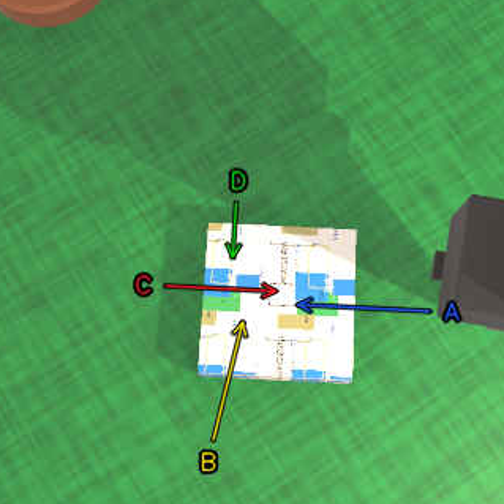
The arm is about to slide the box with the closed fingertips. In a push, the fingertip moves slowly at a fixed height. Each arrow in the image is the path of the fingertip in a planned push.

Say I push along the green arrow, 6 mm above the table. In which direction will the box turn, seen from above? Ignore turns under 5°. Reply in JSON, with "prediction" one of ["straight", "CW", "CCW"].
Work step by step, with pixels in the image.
The push goes from (236, 202) to (232, 257).
In the image, it goes mostly down.
The center of mass is at (278, 303).
The push's line passes left of the center of mass.
Pushing down, left of the center of mass, turns it counterclockwise.
Answer: {"prediction": "CCW"}
